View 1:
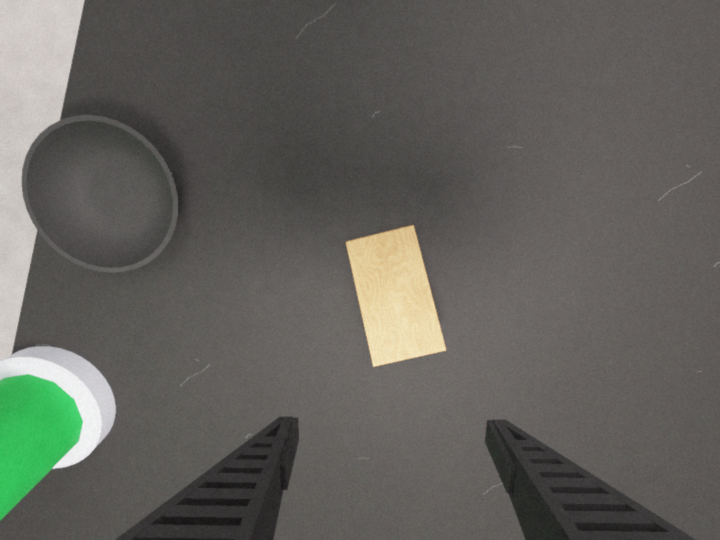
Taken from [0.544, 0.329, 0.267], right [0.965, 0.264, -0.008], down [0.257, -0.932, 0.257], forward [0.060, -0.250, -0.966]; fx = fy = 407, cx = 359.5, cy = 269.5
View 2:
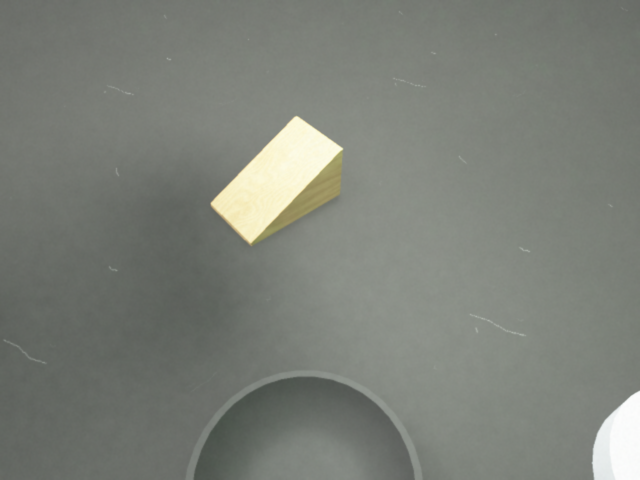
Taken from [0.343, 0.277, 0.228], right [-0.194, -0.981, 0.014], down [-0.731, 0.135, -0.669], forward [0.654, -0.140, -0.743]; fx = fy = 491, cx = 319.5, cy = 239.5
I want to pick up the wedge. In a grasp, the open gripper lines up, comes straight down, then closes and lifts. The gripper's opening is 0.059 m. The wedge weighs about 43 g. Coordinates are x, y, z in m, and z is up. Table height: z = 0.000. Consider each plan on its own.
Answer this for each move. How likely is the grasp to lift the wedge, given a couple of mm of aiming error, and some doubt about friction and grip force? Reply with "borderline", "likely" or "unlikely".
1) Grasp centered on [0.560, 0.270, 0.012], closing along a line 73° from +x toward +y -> unlikely
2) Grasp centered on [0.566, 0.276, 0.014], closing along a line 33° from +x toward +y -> unlikely
